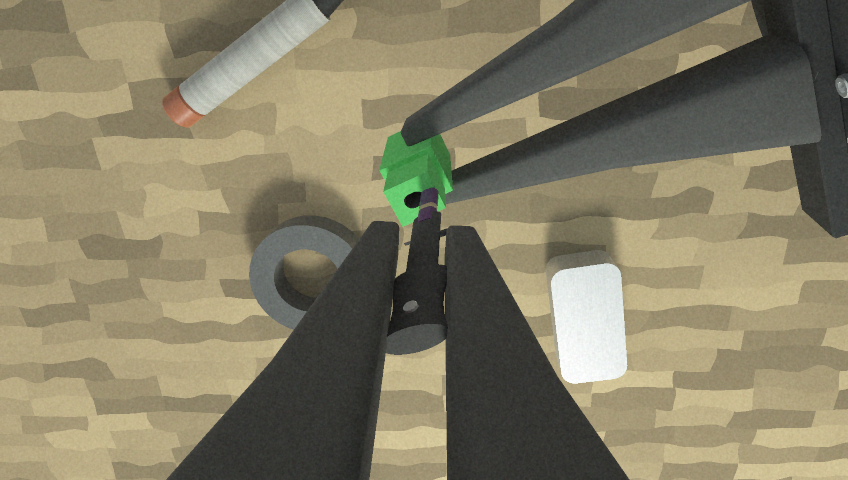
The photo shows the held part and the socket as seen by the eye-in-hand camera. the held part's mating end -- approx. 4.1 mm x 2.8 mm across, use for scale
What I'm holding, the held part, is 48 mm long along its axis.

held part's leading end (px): [429, 193]
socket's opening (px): [414, 199]
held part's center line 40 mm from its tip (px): [417, 304]
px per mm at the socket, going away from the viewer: 4.1
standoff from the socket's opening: 0.3 mm
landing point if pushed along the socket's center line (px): [429, 193]
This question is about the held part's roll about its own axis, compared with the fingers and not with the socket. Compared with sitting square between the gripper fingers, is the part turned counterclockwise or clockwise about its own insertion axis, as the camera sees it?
Counterclockwise
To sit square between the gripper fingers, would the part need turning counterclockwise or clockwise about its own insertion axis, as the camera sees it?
Clockwise
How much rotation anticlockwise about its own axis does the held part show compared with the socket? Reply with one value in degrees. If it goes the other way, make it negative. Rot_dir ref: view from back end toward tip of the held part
-3
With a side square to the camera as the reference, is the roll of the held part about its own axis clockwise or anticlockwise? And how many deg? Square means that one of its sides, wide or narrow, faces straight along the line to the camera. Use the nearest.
anticlockwise, 29°
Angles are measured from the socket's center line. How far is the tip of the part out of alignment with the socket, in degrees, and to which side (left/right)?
2 degrees, right
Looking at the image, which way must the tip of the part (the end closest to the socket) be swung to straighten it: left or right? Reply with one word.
left
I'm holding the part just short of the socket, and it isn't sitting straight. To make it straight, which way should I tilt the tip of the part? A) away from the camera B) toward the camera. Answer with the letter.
A
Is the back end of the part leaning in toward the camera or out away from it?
away
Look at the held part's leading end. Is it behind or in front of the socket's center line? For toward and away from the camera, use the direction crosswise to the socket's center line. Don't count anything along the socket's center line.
in front
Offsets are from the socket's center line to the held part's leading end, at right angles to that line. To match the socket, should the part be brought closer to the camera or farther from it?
Farther
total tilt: 5°
